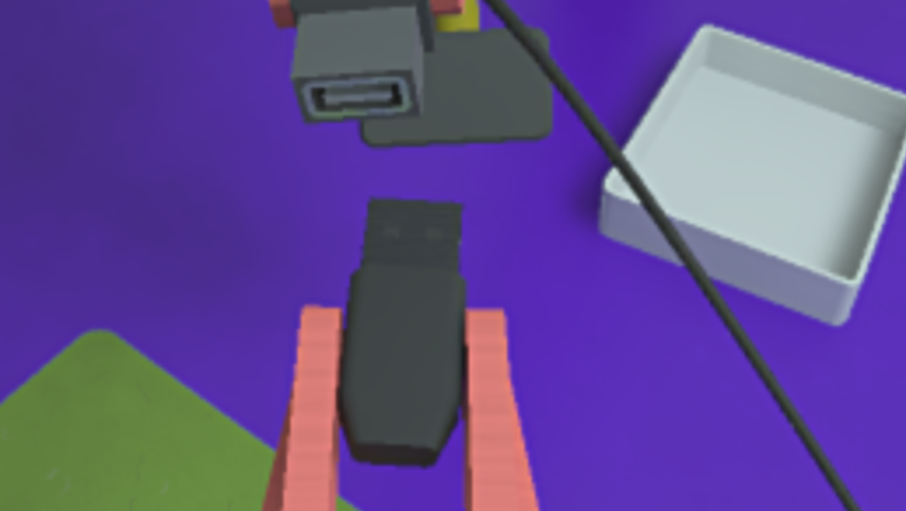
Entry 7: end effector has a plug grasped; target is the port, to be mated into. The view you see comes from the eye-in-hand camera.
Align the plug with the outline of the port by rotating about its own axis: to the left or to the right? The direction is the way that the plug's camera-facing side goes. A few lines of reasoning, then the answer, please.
Across its tip, its midline runs from [368, 207] to [462, 212]
Matched to the port, that would run from [369, 211] to [462, 208]
So it's rolled about 8° to the right
Final answer: left

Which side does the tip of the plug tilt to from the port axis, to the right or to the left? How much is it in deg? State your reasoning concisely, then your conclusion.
Tip at [415, 209]
30 mm back along its center line: [397, 409]
If it were straight, that would be at [407, 416]
The difference has a component of 10.3 px to the left
At about 8.8 px/mm, that's 10.3 / 8.8 = 1.2 mm
Its rear end leans asin(1.2 / 30) = 2° that way, so its tip points to the right
Final answer: right, 2°

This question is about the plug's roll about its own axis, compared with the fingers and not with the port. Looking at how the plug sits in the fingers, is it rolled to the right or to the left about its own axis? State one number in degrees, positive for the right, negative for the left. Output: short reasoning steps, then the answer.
Across its tip, its midline runs from [368, 207] to [462, 212]
Square in the fingers, that would run from [368, 207] to [462, 212]
So it's rolled about 0°
Final answer: 0

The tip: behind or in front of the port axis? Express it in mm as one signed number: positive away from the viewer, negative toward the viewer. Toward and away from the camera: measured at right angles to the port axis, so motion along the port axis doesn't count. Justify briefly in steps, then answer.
Tip at [415, 209], port at [356, 97]
Gap along the axis ≈ 21.5 mm
Pushed straight in, it lands at [420, 89]
Its miss has a component of 12.1 px toward the viewer
Scale that way ≈ 4.94 px/mm
Offset = 12.1 / 4.94 = 2.4 mm
Final answer: -2.4

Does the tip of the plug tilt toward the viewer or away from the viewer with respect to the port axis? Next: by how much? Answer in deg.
away, 2°

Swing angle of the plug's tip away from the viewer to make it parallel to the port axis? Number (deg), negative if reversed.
-2
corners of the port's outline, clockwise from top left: [309, 88], [398, 81], [403, 106], [316, 113]
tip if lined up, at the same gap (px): [346, 217]
